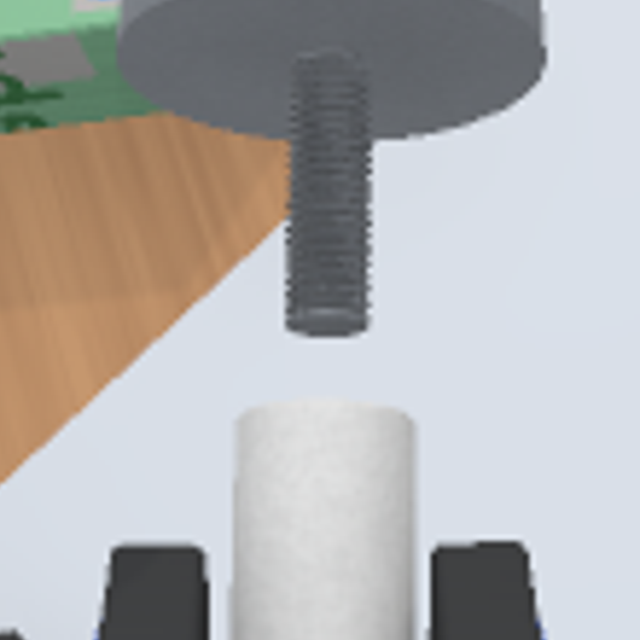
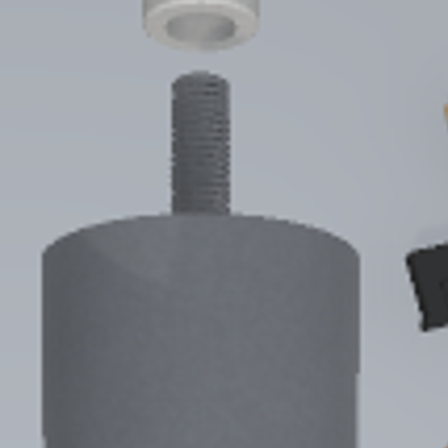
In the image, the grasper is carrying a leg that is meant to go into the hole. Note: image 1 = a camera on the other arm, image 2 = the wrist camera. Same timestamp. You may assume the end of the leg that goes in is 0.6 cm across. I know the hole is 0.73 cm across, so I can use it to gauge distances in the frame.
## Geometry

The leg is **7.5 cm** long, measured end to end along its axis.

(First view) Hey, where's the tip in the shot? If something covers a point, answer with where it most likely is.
[327, 327]
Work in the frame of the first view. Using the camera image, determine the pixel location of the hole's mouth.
[325, 418]
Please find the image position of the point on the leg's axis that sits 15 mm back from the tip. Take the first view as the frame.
[330, 122]
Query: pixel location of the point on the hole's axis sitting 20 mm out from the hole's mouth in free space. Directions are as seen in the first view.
[329, 141]
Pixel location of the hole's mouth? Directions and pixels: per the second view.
[201, 28]
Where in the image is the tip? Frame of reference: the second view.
[200, 84]
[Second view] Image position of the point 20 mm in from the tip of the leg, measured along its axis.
[200, 271]
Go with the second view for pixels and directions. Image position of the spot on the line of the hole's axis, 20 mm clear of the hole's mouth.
[200, 209]
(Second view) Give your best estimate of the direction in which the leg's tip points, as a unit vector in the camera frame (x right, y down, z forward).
[0.00, -0.94, 0.33]
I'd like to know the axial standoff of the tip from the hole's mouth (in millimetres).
6.4
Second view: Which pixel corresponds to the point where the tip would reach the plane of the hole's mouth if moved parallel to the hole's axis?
[201, 28]
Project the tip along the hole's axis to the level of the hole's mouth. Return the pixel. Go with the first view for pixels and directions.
[325, 418]
